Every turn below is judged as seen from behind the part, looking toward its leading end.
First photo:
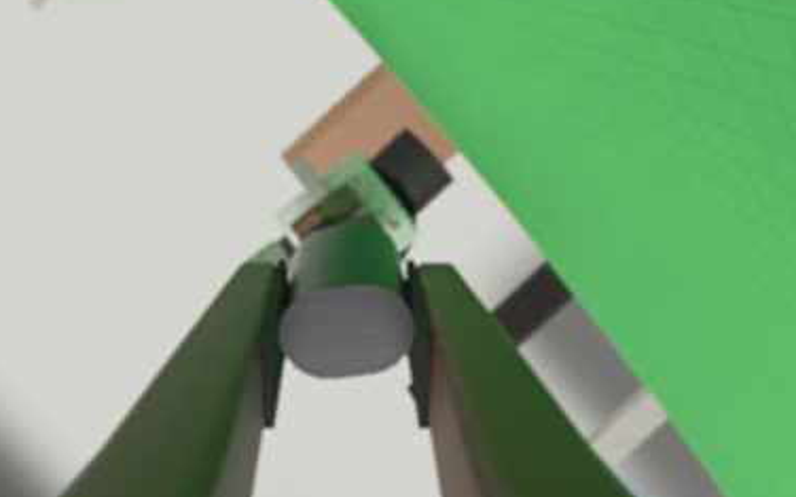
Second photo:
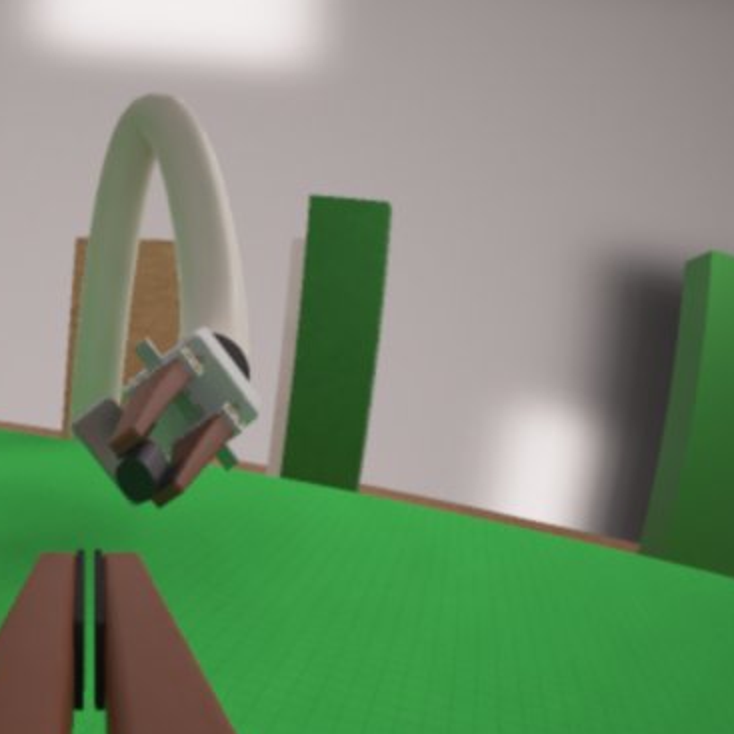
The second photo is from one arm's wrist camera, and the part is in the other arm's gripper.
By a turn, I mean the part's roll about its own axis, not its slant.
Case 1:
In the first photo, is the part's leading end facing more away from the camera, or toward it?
Away
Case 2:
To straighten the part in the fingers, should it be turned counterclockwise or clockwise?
Clockwise
